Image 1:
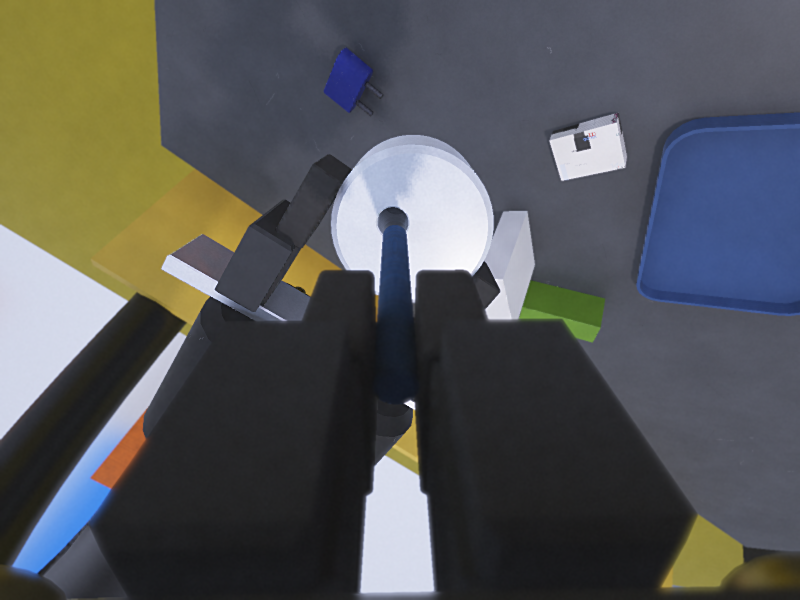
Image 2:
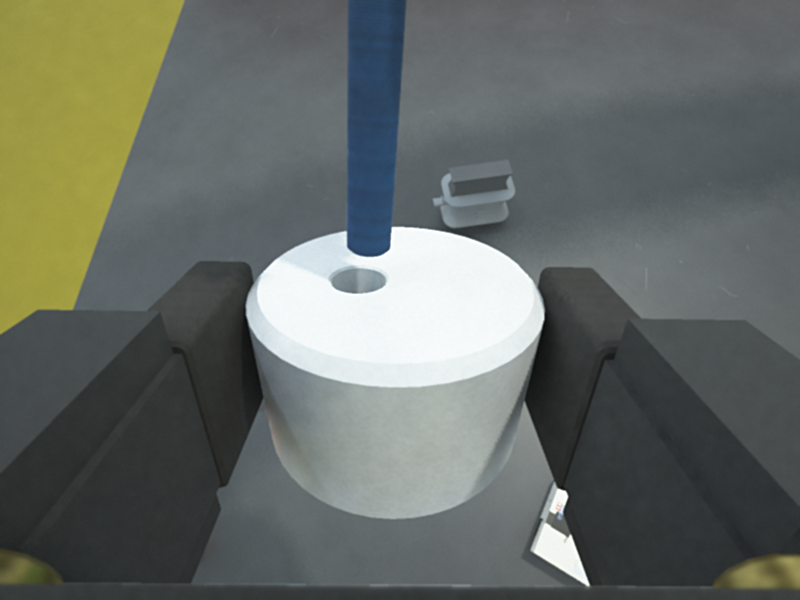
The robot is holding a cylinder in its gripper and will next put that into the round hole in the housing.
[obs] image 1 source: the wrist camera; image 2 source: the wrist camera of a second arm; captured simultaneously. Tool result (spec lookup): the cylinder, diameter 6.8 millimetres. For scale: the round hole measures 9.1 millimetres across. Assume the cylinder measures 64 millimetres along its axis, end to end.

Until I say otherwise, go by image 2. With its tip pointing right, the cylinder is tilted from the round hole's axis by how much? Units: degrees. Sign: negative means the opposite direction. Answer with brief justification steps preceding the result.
Tip at (368, 249)
20 mm back along its center line: (373, 107)
If it were straight, that would be at (365, 107)
The difference has a component of 8.2 px right
At about 7.79 px/mm, that's 8.2 / 7.79 = 1.1 mm
Its rear end leans asin(1.1 / 20) = 3° that way, so its tip points left
So: -3
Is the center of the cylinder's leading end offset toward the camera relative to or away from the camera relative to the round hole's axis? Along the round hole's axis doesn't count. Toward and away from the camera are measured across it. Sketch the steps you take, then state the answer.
Image 2: tip at (368, 249), round hole at (358, 278)
Image 1: tip at (394, 235), round hole at (392, 223)
Let g be the gap along the axis, d the offset away from image 2's camera, and s the offset to the right in image 2
s ≈ 1.7 mm
In image 2 it looks 4.4 mm out along the axis: 0.88 g + 0.48 d - 0.01 s = 4.4
In image 1 it looks 3.4 mm out along the axis: 0.29 g - 0.9 d + 0.33 s = 3.4
Solving: g = 5.7 mm, d = -1.3 mm
So: Toward
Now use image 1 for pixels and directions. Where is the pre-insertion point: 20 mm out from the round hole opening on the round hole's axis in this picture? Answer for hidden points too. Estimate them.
(389, 246)
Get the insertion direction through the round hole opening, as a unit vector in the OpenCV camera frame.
[0.03, -0.45, 0.89]
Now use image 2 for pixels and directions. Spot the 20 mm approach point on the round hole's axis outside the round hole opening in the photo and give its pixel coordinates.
(354, 151)
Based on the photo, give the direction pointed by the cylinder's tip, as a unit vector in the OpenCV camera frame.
[-0.07, 0.85, 0.52]
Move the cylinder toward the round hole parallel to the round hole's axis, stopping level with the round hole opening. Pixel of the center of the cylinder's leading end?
(369, 282)
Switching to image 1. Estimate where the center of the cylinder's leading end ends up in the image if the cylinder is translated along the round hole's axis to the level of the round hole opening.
(395, 229)
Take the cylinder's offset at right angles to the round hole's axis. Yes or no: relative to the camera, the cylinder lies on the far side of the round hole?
Yes
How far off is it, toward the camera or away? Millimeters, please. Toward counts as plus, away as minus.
-1.8 mm
